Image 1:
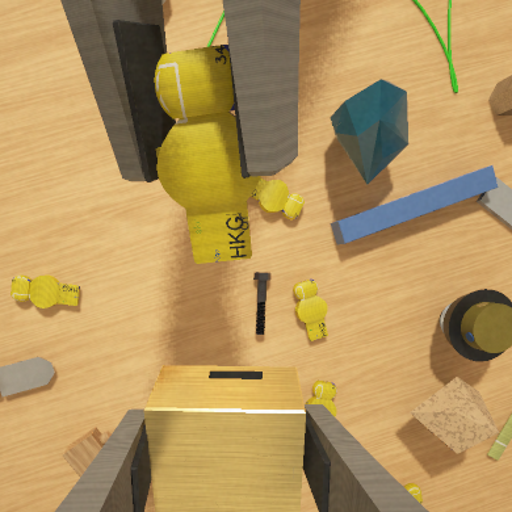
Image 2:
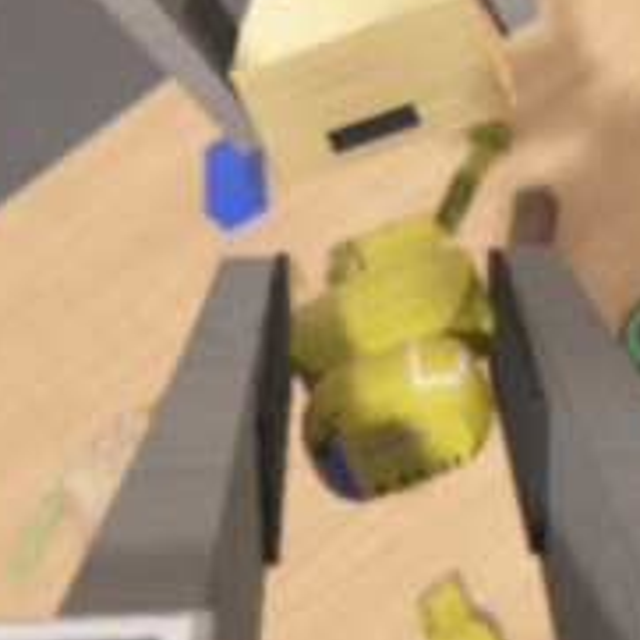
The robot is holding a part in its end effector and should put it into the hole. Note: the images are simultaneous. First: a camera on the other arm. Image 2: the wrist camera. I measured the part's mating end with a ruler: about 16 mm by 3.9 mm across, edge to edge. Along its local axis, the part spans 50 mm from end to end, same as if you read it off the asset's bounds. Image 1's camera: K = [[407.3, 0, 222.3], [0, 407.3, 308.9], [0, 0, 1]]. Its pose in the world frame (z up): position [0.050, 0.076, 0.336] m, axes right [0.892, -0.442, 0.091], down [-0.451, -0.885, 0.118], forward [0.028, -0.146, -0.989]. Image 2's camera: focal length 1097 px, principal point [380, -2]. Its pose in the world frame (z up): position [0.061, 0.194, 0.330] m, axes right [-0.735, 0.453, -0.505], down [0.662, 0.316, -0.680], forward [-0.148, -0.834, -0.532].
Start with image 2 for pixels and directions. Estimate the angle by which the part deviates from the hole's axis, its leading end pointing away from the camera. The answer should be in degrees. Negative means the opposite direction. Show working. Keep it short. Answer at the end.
If it were straight, the part would be seen about 34° from end-on
It's seen about 25° from end-on
Its tail end leans 34 - 25 = 9° towards the camera, so its leading end points away from the camera
So: 9

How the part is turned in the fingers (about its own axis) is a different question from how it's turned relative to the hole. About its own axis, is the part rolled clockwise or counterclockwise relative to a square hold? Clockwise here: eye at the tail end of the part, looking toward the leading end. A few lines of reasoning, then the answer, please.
Across its leading end, its midline runs from [334, 256] to [431, 219]
Square in the fingers, that would run from [330, 239] to [435, 236]
So it's rolled about 21° counterclockwise
So: Counterclockwise

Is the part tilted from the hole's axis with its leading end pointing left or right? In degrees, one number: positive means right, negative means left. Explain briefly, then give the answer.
Leading end at [382, 238]
30 mm back along its center line: [391, 349]
If it were straight, that would be at [381, 381]
The difference has a component of 9.7 px right
At about 8.4 px/mm, that's 9.7 / 8.4 = 1.2 mm
Its tail end leans asin(1.2 / 30) = 2° that way, so its leading end points left
So: -2

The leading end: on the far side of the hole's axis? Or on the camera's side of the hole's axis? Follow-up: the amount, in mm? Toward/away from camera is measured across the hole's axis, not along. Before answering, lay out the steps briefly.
Image 2: leading end at [382, 238], hole at [373, 128]
Image 1: leading end at [223, 258], hole at [235, 374]
Let g be the gap along the axis, d the offset away from image 2's camera, and s the offset to the right in image 2
s ≈ 1.9 mm
In image 2 it looks 15.6 mm out along the axis: 0.47 g + 0.88 d - 0.01 s = 15.6
In image 1 it looks 32.1 mm out along the axis: 0.86 g + 0.46 d + 0.22 s = 32.1
Solving: g = 38.3 mm, d = -2.7 mm
So: Camera's side, 2.7 mm

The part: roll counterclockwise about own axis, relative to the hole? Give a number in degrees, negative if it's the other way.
0
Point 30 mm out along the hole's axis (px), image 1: [234, 284]
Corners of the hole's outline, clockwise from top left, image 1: [209, 370], [262, 371], [262, 379], [208, 378]
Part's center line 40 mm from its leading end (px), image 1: [202, 98]
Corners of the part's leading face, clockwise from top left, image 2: [329, 245], [426, 207], [436, 230], [339, 267]
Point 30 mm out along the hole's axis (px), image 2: [370, 222]
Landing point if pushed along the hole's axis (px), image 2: [384, 114]
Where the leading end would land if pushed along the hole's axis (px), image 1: [226, 377]

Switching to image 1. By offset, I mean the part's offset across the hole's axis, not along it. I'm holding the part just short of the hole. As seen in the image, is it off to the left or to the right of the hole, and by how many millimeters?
To the left, 2.9 mm

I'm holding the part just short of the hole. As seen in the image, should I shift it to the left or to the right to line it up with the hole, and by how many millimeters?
To the right, 2.9 mm
